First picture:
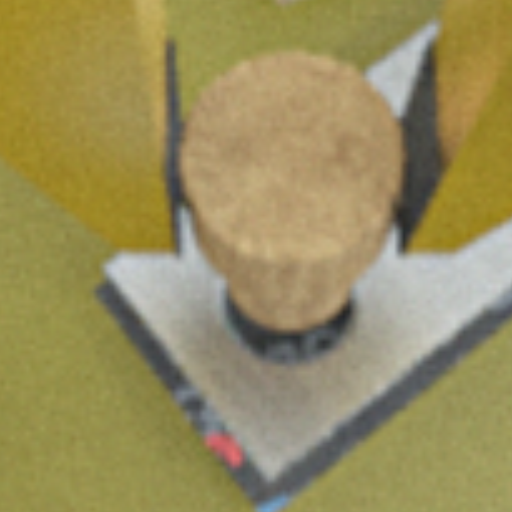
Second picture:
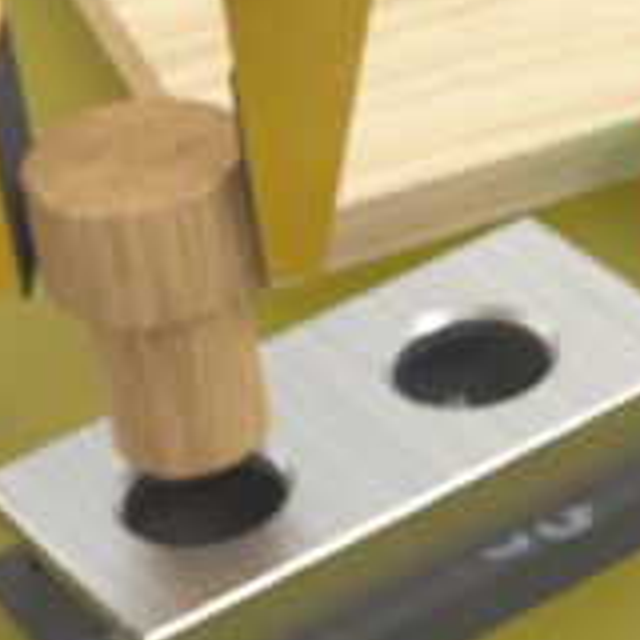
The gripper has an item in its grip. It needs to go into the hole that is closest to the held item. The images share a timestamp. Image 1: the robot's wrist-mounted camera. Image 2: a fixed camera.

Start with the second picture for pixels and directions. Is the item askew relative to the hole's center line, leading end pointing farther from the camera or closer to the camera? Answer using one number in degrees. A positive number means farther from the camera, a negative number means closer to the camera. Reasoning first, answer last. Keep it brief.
If it were straight, the item would be seen about 54° from end-on
It's seen about 57° from end-on
Its rear end leans 57 - 54 = 3° farther from the camera, so its leading end points closer to the camera
Answer: -3

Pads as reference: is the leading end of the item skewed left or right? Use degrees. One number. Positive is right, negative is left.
2

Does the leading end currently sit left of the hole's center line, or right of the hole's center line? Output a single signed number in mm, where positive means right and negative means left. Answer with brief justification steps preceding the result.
Leading end at [195, 440], hole at [202, 489]
Gap along the axis ≈ 6.8 mm
Pushed straight in, it lands at [203, 481]
Its miss has a component of 2.3 px right
Scale that way ≈ 7.51 px/mm
Offset = 2.3 / 7.51 = 0.3 mm
Answer: 0.3

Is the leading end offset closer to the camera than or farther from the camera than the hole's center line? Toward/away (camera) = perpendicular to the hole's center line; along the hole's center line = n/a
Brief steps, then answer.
The second picture: leading end at [195, 440], hole at [202, 489]
The first picture: leading end at [289, 271], hole at [288, 293]
Let g be the gap along the axis, d the offset away from the second picture's camera, and s the offset to the right in the second picture
s ≈ 0.3 mm
In the second picture it looks 6.5 mm out along the axis: 0.81 g + 0.59 d = 6.5
In the first picture it looks 3.6 mm out along the axis: 0.29 g + 0.9 d + 0.33 s = 3.6
Solving: g = 6.8 mm, d = 1.7 mm
Answer: farther
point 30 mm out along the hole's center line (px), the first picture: [295, 233]
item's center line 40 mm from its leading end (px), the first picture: [291, 166]
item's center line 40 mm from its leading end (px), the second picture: [140, 182]
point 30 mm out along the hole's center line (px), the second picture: [166, 305]
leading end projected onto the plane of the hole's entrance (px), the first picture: [288, 283]

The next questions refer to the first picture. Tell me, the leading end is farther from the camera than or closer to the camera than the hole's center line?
farther

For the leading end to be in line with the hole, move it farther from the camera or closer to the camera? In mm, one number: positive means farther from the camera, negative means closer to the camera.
-1.7
